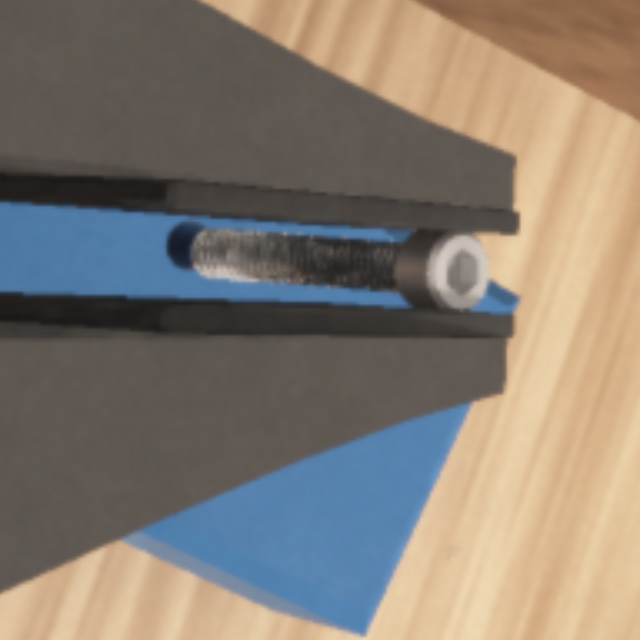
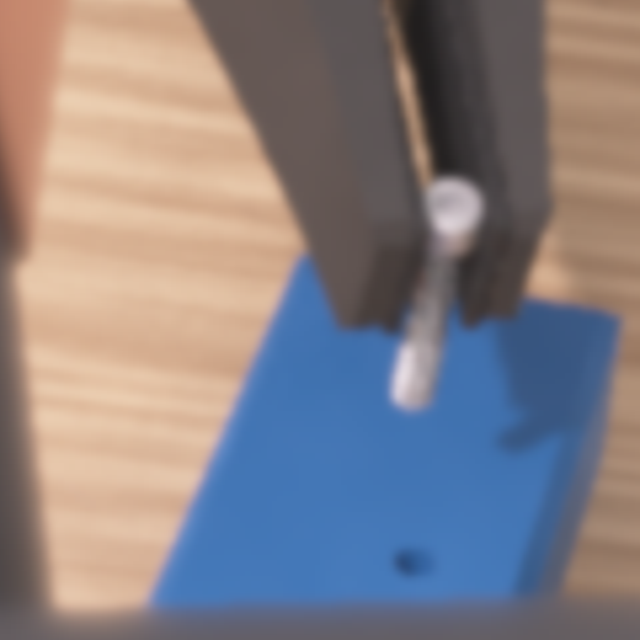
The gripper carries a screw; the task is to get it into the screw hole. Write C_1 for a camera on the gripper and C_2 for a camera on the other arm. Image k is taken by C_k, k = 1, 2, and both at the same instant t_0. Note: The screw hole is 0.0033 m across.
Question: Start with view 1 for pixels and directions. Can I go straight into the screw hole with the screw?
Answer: Not yet. Swing the screw's tail end 14 degrees towards the camera, pivoting on its tip. Shift the screw 0.43 cm away from the camera. Then push it straight in.
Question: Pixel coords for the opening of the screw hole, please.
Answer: (190, 245)
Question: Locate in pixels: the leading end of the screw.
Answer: (210, 252)
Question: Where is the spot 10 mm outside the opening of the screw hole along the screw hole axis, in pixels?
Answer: (262, 249)
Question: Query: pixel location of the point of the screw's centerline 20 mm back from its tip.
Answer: (451, 271)
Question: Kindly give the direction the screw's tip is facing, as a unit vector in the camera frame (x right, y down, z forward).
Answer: [-0.82, -0.09, 0.56]
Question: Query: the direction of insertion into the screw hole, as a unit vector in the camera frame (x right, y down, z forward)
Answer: [-0.67, -0.07, 0.74]
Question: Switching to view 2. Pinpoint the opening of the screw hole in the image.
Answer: (415, 562)
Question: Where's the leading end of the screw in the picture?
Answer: (413, 394)
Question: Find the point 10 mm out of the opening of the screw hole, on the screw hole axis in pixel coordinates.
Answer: (429, 452)
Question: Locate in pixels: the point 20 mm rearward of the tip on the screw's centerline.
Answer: (450, 211)
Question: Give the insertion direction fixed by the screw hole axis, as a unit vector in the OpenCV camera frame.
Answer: [-0.15, 0.87, 0.46]
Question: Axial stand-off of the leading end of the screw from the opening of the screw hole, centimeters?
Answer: 1.20 cm
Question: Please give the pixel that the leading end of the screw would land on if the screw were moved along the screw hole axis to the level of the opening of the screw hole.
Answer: (397, 525)
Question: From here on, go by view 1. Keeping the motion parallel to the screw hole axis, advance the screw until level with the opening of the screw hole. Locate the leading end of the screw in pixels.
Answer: (124, 248)
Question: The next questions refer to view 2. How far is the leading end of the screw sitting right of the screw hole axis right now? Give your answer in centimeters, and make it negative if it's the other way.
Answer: -0.17
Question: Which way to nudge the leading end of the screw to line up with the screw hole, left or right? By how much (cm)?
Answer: right, 0.17 cm
